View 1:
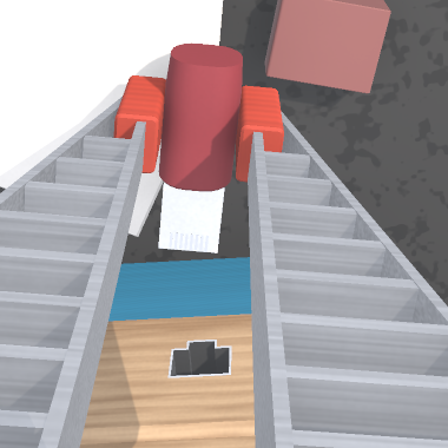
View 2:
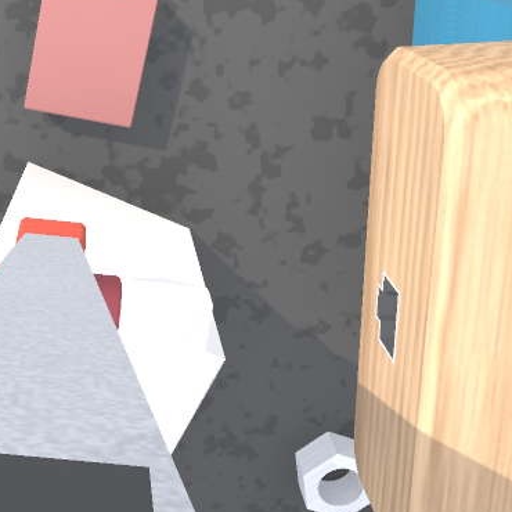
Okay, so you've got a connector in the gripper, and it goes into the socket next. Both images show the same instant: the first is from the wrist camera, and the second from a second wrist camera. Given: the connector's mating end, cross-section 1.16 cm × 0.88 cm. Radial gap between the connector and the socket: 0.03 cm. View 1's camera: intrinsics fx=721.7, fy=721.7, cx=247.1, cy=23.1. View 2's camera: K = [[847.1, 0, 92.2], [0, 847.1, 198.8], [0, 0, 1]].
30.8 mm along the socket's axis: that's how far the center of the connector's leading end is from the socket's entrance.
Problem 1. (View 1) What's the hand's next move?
Swing the connector's back end 9.3 degrees left, pivoting on its tip. Shift the connector 0.7 mm farther from the camera. Then guide it straight in.
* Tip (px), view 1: (188, 241)
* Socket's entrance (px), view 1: (200, 361)
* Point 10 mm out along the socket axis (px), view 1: (196, 323)
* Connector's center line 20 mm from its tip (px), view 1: (197, 152)
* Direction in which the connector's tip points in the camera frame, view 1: [-0.11, 0.94, 0.31]
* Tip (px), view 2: (205, 327)
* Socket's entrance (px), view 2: (388, 316)
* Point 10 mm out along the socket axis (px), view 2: (328, 319)
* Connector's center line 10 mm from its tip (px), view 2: (146, 321)
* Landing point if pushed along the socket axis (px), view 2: (390, 318)
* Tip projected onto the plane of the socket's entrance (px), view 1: (200, 364)

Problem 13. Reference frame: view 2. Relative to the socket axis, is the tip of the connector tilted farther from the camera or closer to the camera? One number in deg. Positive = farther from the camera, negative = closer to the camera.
4.6

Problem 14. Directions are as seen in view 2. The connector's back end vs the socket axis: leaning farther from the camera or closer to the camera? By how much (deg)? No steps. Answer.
4.6 degrees closer

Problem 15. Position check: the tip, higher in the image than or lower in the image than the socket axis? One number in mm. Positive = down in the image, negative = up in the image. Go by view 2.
0.4
